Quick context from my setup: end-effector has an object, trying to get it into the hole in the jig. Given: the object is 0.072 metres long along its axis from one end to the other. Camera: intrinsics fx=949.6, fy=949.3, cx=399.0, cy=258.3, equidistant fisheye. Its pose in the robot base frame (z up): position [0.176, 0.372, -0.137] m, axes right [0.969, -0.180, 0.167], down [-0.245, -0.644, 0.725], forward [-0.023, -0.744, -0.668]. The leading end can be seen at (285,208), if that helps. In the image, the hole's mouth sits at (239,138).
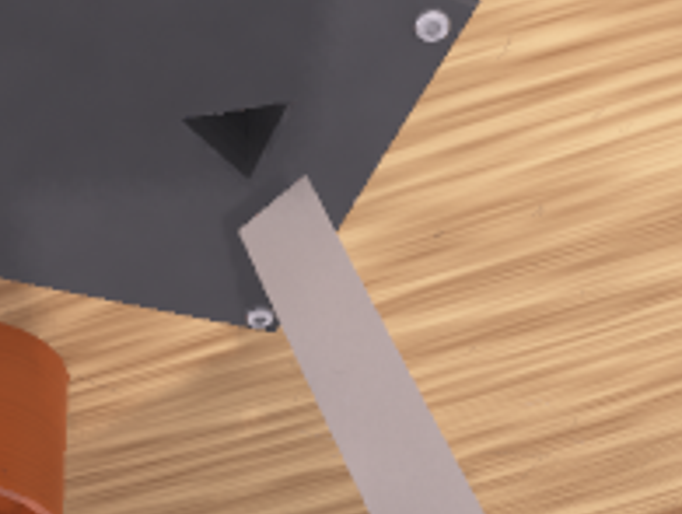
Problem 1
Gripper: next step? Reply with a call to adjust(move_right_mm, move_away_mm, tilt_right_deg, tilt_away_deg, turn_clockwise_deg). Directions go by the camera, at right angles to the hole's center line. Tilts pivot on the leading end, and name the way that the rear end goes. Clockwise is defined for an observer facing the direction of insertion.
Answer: adjust(-5.8, -4.6, -16, -9, 33)
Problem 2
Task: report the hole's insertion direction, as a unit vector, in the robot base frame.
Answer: [0.00, 0.00, -1.00]
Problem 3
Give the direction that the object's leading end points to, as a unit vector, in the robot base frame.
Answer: [-0.24, 0.21, -0.95]
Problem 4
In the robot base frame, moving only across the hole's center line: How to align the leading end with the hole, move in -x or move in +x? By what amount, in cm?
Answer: -x, 0.5 cm
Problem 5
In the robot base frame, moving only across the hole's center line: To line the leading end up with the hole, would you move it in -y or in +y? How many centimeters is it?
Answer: +y, 0.6 cm
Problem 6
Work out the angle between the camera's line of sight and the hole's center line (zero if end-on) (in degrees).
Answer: 39°
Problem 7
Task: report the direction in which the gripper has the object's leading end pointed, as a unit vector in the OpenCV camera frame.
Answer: [-0.43, -0.77, 0.48]
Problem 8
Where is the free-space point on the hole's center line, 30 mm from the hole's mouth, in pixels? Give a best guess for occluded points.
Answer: (251,285)
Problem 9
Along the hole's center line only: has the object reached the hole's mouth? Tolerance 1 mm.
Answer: No
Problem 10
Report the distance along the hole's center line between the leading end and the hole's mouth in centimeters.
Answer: 1.2 cm
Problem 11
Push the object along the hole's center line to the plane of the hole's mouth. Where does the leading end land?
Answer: (279,157)
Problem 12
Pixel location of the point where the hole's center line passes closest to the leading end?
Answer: (243,189)
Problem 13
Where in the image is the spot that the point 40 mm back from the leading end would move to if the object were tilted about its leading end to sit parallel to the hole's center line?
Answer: (316,440)
